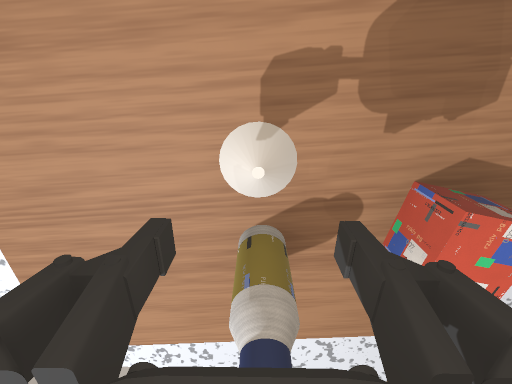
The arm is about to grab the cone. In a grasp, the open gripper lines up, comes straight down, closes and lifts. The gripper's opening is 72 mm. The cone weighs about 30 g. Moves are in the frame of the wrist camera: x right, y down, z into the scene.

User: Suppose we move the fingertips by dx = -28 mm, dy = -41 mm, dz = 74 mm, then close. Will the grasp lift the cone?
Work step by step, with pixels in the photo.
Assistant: Open fingertips: [170, 163] and [266, 164]
Their height above the table: 15 mm
Way in: a finger hits the cone at [267, 171].
Answer: No
